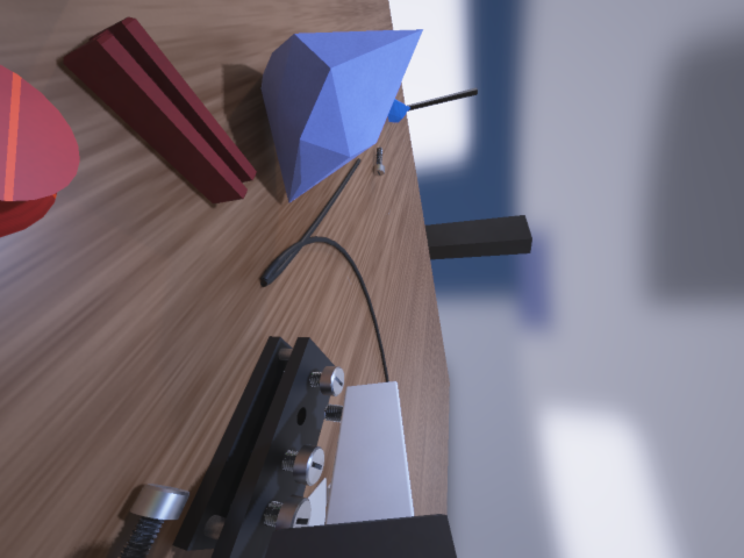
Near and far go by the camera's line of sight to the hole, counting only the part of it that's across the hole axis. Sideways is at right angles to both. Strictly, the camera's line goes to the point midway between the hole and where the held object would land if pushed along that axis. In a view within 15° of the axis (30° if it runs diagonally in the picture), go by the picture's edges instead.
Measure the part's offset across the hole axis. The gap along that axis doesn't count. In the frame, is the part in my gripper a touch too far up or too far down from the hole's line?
up
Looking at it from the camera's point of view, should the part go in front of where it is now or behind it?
front
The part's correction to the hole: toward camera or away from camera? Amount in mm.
Toward camera, 3.0 mm.
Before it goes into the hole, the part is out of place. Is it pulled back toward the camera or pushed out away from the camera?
Pushed out
